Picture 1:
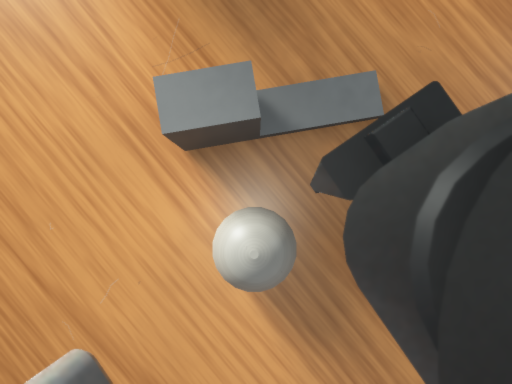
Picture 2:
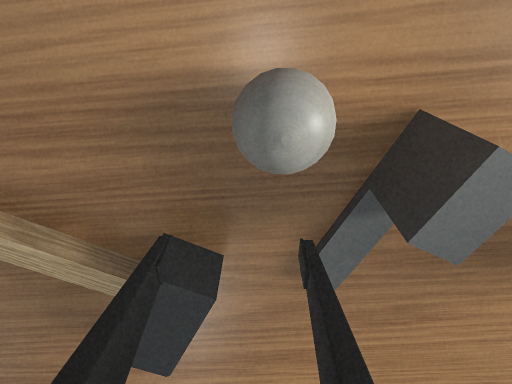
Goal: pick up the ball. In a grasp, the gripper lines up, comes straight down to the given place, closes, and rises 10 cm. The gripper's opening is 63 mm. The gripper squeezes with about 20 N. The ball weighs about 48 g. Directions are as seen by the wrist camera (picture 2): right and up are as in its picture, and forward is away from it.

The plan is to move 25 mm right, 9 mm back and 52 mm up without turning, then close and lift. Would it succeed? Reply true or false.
false
